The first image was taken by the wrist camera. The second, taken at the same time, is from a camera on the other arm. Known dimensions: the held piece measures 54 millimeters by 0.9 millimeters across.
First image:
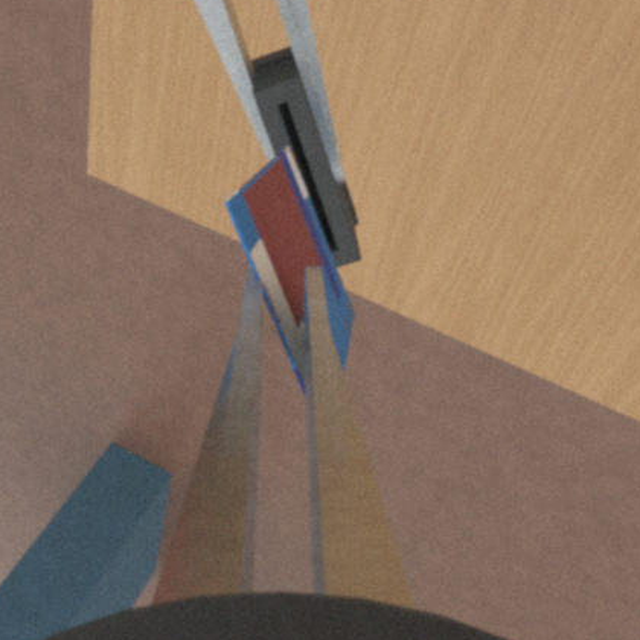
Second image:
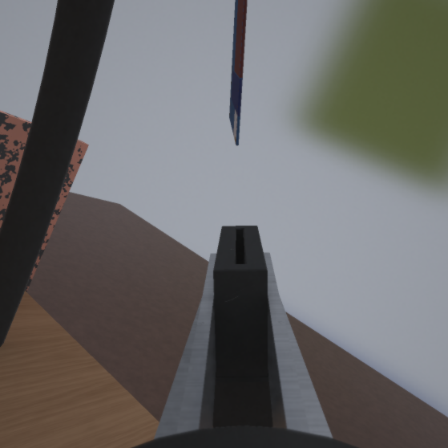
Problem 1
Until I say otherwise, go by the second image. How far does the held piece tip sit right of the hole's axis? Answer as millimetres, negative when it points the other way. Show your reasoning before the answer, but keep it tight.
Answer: Tip at (233, 129), hole at (239, 243)
Gap along the axis ≈ 42.0 mm
Pushed straight in, it lands at (235, 241)
Its miss has a component of 4.7 px left
Scale that way ≈ 2.61 px/mm
Offset = 4.7 / 2.61 = 1.8 mm
So: -1.8

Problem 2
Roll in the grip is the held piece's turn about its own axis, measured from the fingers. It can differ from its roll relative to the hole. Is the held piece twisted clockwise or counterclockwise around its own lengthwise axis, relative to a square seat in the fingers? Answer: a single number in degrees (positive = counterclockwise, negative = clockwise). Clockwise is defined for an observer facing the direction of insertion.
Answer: 22

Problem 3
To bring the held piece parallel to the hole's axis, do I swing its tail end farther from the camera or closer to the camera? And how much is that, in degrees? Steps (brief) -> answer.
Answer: If it were straight, the held piece would be seen about 91° from end-on
It's seen about 80° from end-on
Its tail end leans 91 - 80 = 11° closer to the camera, so its tip points farther from the camera
So: farther, 11 degrees

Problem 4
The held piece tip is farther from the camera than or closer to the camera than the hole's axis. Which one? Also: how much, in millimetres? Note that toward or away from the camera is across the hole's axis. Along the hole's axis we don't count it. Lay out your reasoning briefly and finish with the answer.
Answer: The second image: tip at (233, 129), hole at (239, 243)
The first image: tip at (320, 231), hole at (309, 180)
Let g be the gap along the axis, d the offset away from the second image's camera, and s the offset to the right in the second image
s ≈ -1.8 mm
In the second image it looks 41.4 mm out along the axis: 0.97 g + 0.23 d = 41.4
In the first image it looks 15.2 mm out along the axis: 0.32 g + 0.92 d + 0.24 s = 15.2
Solving: g = 42.1 mm, d = 2.3 mm
So: farther, 2.3 mm

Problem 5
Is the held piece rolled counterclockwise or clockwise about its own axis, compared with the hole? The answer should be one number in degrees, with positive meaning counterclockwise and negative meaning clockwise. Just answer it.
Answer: 4

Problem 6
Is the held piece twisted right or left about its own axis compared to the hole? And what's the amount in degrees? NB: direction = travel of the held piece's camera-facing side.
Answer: right, 4 degrees

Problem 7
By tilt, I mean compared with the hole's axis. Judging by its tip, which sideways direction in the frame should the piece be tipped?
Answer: Right

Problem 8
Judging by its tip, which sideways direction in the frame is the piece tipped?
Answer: Left
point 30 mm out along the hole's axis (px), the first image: (311, 211)
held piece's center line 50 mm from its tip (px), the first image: (300, 278)
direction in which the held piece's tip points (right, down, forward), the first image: [0.16, -0.24, 0.96]
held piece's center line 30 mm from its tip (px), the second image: (238, 39)
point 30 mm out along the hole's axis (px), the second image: (238, 163)
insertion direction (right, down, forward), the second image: [0.02, 0.98, 0.21]
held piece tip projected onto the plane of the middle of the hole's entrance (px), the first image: (316, 184)

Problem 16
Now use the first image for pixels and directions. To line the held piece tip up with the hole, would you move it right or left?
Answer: left

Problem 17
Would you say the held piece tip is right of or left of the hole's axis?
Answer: right
